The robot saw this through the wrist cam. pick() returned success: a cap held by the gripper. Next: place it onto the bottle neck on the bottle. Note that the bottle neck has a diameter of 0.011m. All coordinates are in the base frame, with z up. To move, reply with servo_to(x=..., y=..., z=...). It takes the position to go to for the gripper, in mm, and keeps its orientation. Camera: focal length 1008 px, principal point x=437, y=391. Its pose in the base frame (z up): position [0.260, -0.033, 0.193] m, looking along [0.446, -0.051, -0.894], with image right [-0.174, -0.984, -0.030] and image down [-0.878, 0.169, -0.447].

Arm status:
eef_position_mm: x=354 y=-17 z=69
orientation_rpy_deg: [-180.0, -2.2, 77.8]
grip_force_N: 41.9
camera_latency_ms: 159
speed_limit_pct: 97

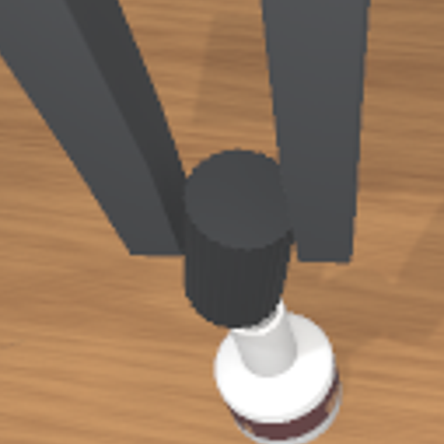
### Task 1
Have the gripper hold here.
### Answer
servo_to(x=354, y=-17, z=69)
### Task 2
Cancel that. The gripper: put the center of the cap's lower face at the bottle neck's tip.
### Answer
servo_to(x=358, y=-18, z=54)
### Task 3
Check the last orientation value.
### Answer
[-180.0, -2.2, 77.8]
